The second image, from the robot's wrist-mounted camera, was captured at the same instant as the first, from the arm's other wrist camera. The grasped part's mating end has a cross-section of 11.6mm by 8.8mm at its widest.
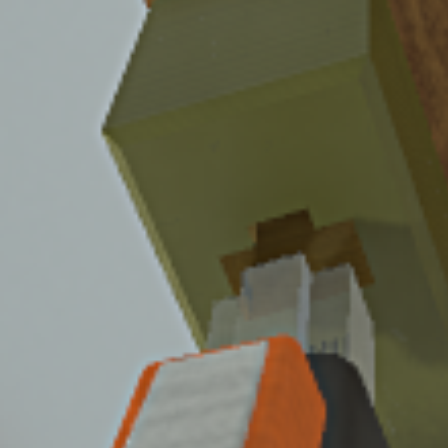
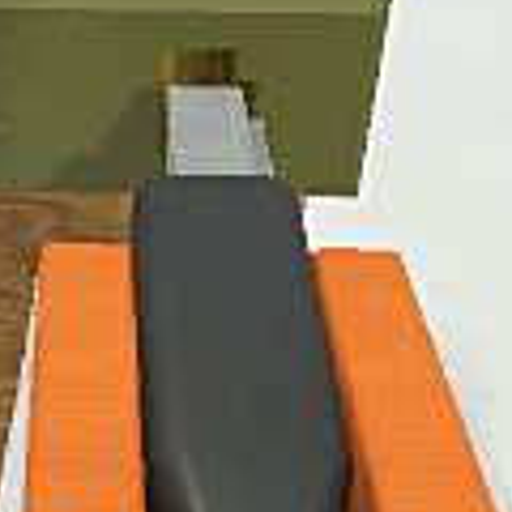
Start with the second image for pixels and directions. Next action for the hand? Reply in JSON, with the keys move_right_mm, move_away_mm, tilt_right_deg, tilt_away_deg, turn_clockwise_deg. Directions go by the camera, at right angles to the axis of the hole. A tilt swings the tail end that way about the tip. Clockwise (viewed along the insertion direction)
{"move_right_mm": 0.0, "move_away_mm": 0.0, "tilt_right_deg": 0, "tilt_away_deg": 0, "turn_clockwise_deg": 0}
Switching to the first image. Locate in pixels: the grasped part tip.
(294, 312)
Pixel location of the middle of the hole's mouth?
(298, 270)
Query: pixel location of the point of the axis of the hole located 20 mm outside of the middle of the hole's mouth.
(286, 427)
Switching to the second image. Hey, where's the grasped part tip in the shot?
(200, 138)
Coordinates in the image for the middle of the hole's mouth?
(197, 103)
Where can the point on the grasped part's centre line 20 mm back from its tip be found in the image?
(215, 276)
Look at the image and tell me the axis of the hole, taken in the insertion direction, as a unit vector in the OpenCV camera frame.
[0.01, -0.60, 0.80]
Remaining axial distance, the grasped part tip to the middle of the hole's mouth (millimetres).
6.1 mm
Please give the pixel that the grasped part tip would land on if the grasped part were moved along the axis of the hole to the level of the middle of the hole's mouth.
(196, 103)
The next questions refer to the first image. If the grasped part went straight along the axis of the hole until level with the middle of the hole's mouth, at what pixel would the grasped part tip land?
(298, 270)
